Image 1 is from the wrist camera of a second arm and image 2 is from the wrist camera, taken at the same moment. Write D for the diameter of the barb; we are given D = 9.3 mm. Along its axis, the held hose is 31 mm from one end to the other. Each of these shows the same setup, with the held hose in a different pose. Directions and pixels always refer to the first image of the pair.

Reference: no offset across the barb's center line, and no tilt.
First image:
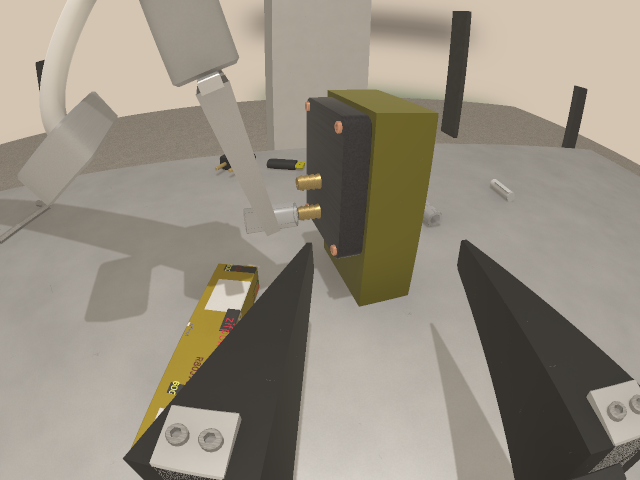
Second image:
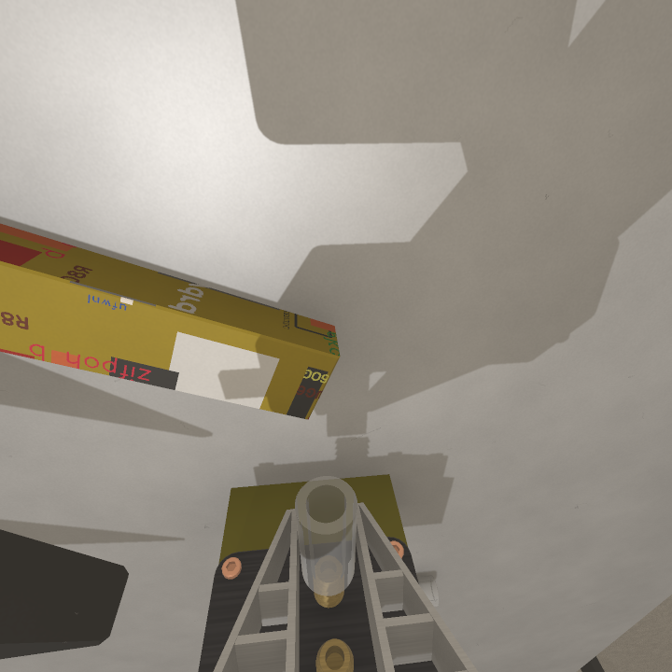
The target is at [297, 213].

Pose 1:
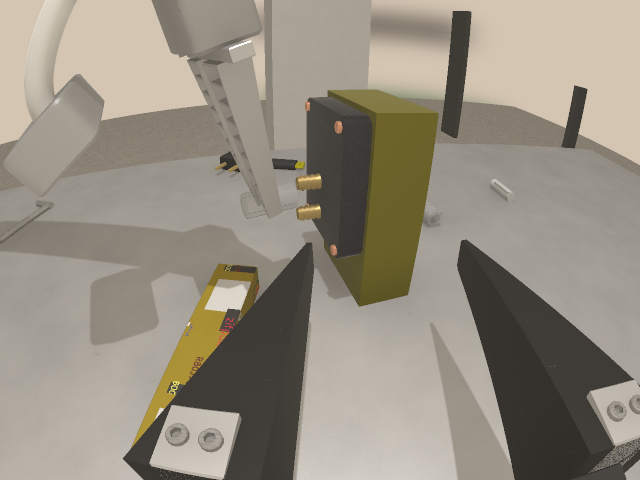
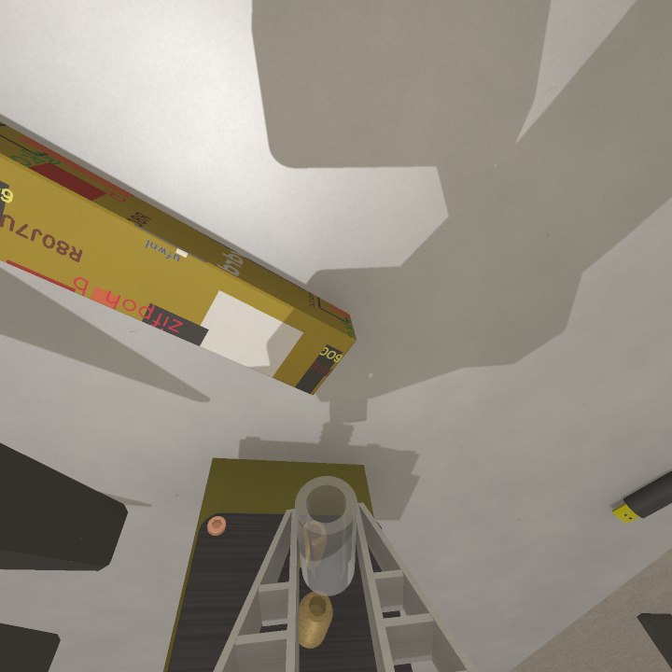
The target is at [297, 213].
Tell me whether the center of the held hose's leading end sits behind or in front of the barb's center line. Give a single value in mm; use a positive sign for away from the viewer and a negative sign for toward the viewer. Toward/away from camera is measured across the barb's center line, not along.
-2.1
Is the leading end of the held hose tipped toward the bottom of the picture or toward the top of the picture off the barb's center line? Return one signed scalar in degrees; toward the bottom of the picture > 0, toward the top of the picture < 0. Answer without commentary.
-4

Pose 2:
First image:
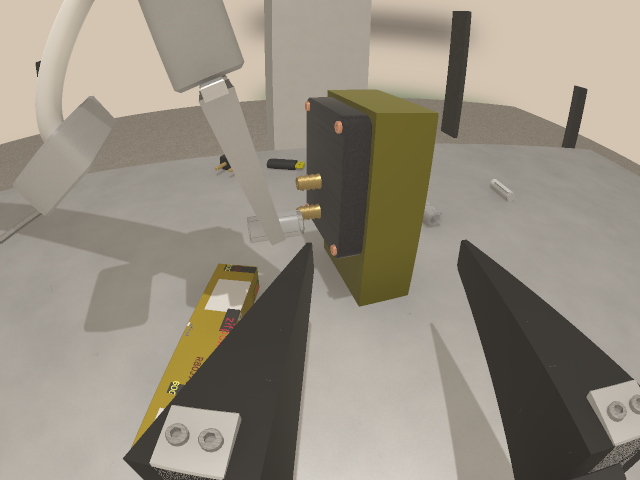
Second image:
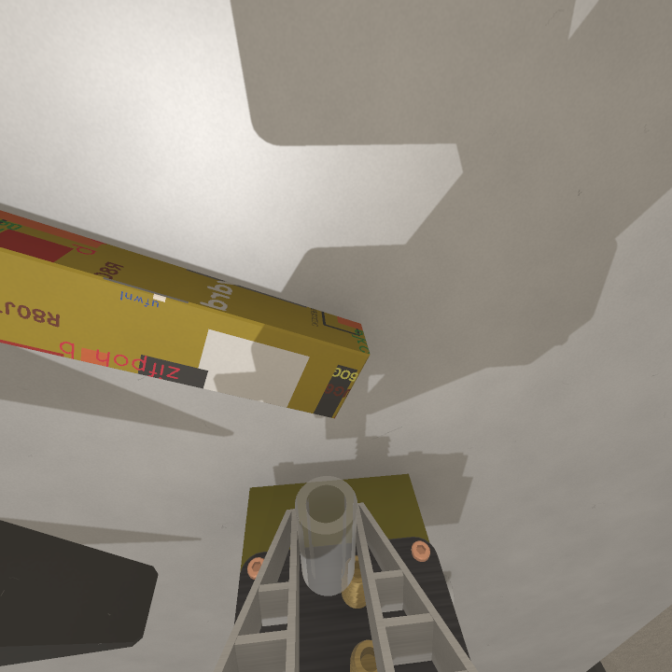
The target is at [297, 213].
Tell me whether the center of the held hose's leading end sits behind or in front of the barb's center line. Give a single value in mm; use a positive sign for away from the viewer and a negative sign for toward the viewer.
-6.5
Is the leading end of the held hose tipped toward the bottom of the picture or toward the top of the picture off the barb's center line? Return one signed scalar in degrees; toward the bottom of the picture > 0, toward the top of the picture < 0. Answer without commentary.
0

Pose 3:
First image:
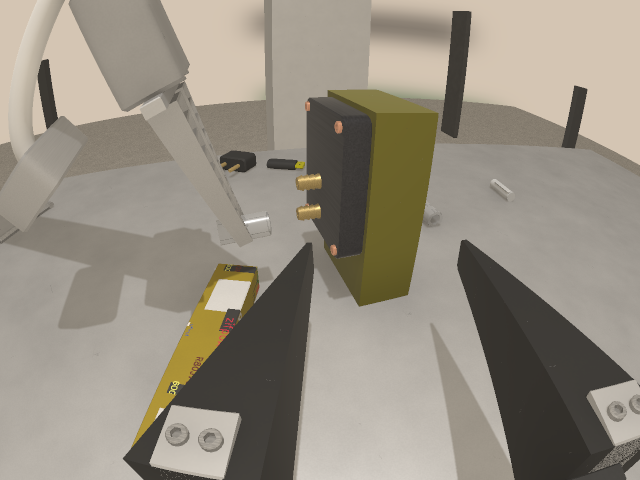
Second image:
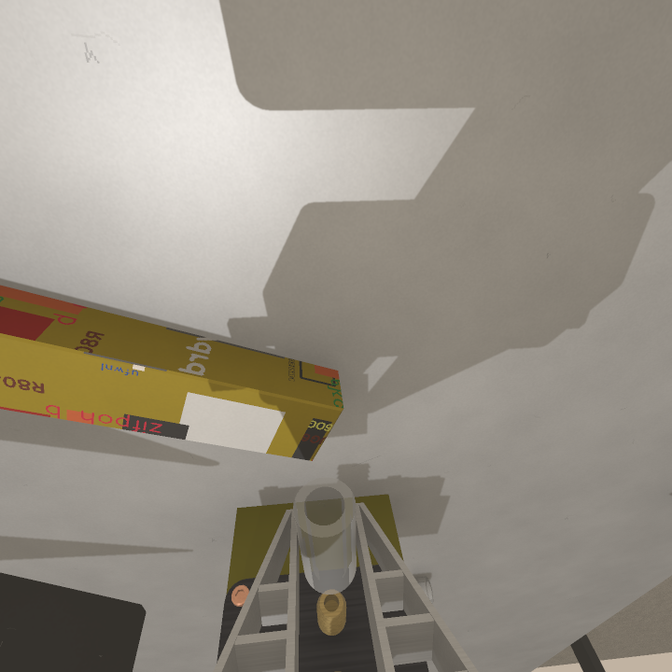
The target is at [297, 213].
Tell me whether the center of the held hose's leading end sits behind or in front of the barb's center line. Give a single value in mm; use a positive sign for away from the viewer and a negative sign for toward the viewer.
1.8
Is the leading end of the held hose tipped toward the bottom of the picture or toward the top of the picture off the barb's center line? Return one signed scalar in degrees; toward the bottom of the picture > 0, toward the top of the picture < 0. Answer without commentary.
-2
